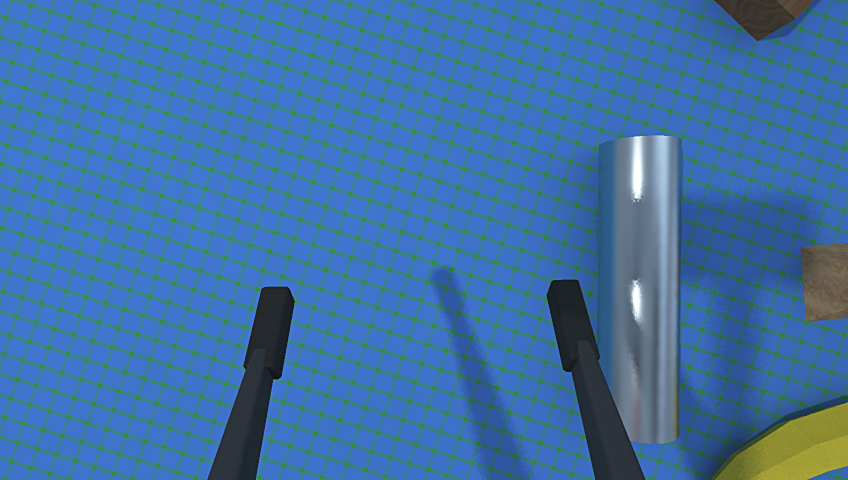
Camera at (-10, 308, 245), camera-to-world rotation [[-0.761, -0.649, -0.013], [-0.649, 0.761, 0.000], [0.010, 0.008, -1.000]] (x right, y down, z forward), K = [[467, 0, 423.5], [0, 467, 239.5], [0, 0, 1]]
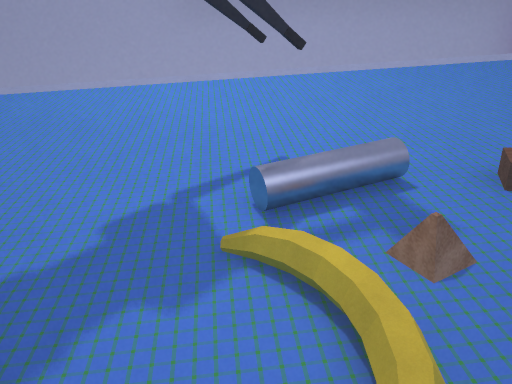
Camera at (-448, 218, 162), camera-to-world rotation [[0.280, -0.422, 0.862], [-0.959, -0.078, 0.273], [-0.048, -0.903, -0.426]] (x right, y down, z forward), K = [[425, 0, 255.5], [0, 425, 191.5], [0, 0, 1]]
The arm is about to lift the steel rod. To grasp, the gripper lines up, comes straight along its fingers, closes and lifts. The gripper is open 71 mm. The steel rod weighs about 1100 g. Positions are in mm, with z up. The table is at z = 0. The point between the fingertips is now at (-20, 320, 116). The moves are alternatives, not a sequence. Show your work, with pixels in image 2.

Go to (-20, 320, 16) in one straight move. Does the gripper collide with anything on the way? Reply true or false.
Path of the gripper's tip: (281, 42) to (283, 139)
Height above the table: 116 mm to 16 mm
Nothing is in the way.
Answer: false

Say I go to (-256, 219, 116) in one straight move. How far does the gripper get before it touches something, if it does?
Path of the gripper's tip: (281, 42) to (383, 102)
Height above the table: 116 mm to 116 mm
Nothing is in the way.
Answer: All the way
